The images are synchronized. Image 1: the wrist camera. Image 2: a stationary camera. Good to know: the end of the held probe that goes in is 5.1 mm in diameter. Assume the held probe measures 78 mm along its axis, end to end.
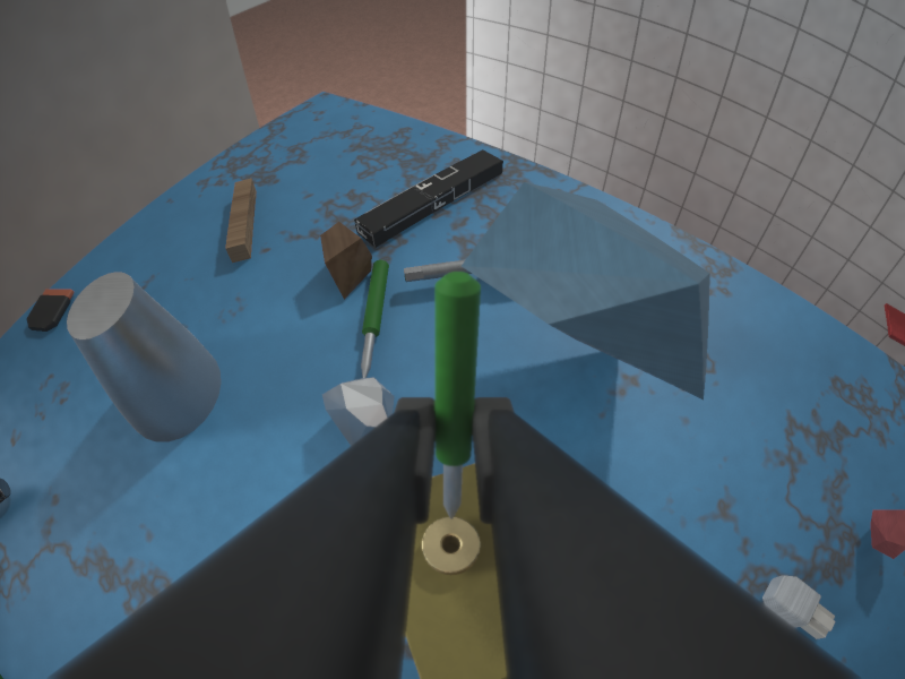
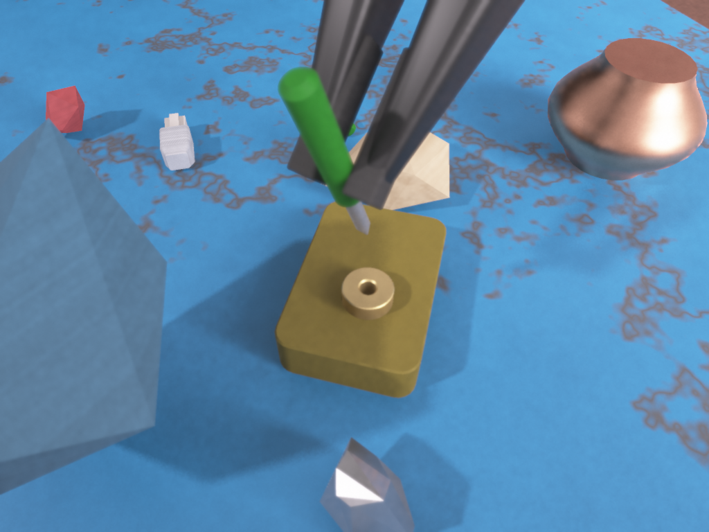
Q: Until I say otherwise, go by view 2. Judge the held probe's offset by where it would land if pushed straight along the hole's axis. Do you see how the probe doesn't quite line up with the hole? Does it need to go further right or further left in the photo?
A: It needs to go further right.

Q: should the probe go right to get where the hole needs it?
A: yes

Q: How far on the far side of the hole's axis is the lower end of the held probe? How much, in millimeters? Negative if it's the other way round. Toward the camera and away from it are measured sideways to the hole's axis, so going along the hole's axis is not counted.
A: -1

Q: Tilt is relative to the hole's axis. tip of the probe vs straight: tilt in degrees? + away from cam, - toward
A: +18.1°

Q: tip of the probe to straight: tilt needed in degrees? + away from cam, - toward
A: -18.1°

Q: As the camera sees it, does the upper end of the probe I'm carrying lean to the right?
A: No

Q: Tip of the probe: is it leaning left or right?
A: Right.

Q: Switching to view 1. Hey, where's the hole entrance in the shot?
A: (450, 544)

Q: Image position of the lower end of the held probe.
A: (451, 518)

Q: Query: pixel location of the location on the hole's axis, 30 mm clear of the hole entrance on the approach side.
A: (449, 524)

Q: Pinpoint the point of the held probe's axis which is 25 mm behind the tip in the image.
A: (453, 462)

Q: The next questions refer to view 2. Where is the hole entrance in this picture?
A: (368, 287)

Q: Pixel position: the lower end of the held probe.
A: (366, 233)

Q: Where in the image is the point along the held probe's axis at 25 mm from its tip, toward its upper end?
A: (350, 198)

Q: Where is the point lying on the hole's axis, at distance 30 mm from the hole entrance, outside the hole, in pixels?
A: (370, 235)

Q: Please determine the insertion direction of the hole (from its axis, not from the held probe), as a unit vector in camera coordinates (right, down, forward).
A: [-0.01, 0.63, 0.77]

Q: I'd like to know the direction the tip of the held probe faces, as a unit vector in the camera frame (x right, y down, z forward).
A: [0.21, 0.36, 0.91]

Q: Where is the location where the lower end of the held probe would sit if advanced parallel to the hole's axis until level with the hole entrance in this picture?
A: (364, 289)

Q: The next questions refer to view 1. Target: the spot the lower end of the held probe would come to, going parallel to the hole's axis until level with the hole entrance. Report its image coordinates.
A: (453, 539)

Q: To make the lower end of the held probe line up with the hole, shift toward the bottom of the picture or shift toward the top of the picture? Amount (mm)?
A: 2 mm down

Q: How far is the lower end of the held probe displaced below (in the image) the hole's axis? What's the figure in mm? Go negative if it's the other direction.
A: -2
